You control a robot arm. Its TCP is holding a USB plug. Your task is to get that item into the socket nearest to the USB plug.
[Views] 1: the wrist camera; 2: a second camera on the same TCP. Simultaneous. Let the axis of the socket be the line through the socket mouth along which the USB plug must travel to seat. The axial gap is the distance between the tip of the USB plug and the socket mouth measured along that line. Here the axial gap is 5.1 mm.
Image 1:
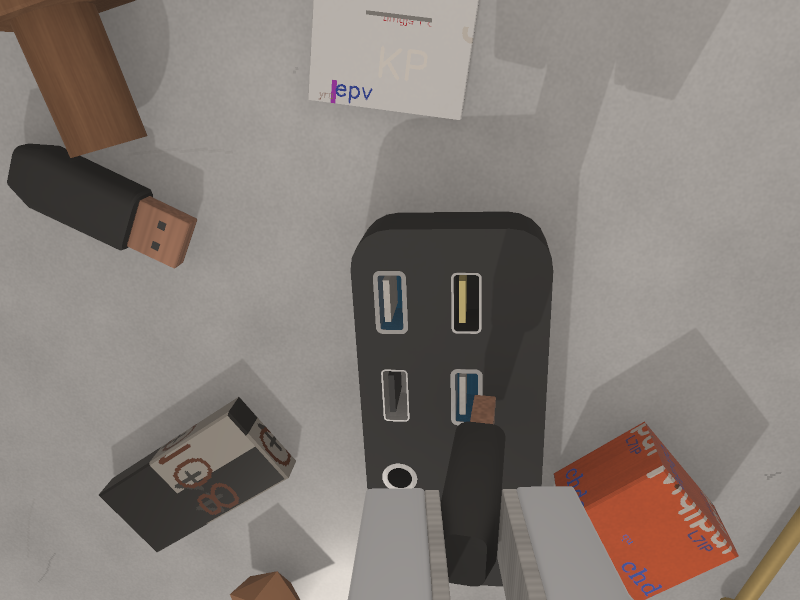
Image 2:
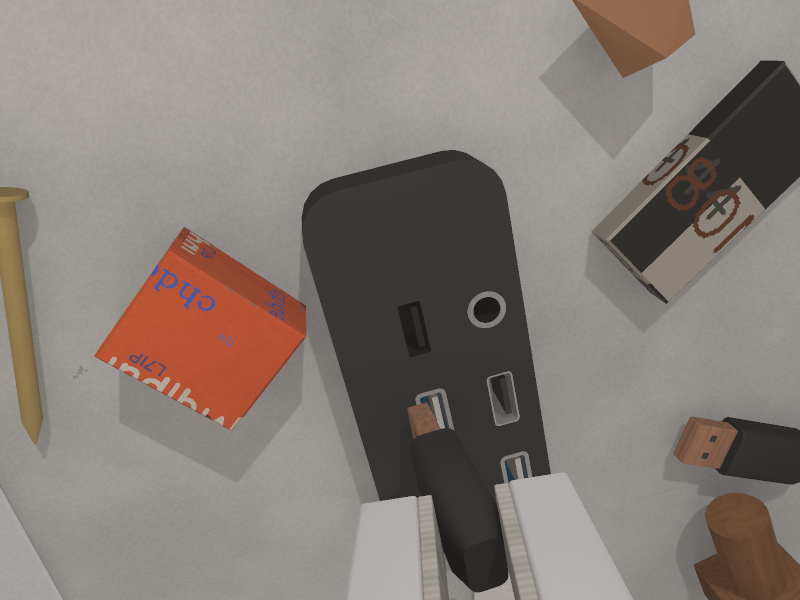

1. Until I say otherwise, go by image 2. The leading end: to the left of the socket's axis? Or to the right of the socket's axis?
left

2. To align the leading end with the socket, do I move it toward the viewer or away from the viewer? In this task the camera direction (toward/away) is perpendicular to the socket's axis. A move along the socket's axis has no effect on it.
away

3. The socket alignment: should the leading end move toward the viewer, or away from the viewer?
away

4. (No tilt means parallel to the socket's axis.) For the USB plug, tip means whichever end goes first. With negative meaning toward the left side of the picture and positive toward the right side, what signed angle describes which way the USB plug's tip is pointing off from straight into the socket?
-4°

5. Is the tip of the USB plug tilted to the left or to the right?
The tip is tilted to the left.

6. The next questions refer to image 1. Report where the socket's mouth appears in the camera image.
[466, 397]

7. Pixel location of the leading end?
[483, 419]

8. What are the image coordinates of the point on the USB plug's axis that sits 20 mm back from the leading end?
[475, 478]

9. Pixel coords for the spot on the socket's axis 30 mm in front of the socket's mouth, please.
[462, 486]

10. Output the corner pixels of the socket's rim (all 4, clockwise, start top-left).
[455, 372], [478, 373], [477, 422], [455, 421]

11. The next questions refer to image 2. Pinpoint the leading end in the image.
[421, 427]

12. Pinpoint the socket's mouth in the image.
[435, 418]

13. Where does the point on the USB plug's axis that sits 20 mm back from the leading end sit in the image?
[448, 485]

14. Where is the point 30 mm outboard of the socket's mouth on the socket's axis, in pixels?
[468, 506]

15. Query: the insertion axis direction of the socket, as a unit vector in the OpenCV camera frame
[-0.15, -0.36, 0.92]

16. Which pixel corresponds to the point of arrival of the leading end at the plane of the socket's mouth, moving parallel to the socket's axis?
[417, 415]

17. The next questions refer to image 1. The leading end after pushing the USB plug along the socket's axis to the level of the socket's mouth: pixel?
[483, 406]

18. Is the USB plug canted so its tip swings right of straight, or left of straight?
Right
